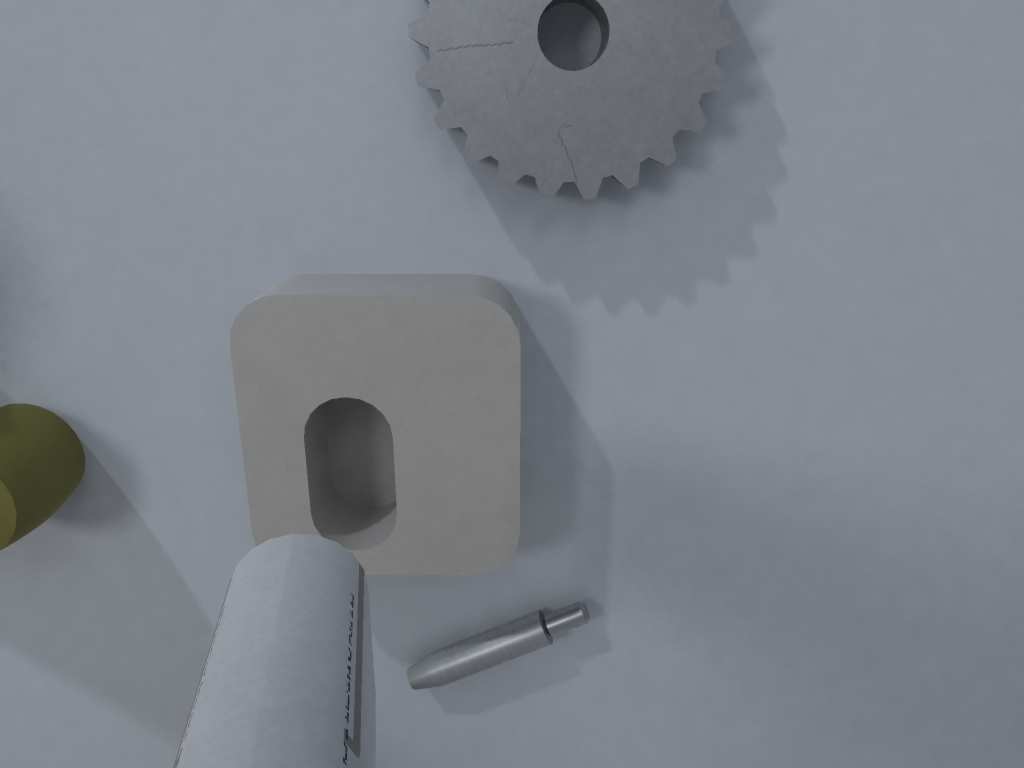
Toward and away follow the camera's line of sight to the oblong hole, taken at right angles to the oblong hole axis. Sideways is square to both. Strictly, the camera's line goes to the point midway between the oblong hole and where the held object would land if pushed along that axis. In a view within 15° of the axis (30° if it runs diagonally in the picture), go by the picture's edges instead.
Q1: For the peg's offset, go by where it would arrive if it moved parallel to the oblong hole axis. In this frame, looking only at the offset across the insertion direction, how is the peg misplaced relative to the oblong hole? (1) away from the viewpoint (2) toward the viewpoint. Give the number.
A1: 2
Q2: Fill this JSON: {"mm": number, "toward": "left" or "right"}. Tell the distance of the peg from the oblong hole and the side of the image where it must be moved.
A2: {"mm": 3.4, "toward": "left"}
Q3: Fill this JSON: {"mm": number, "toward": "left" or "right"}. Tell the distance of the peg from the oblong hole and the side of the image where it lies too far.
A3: {"mm": 3.4, "toward": "right"}
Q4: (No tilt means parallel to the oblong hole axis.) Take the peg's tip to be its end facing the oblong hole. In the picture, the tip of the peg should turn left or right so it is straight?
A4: right
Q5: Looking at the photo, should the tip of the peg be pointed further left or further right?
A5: It should be pointed further right.
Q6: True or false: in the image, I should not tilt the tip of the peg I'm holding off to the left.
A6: True
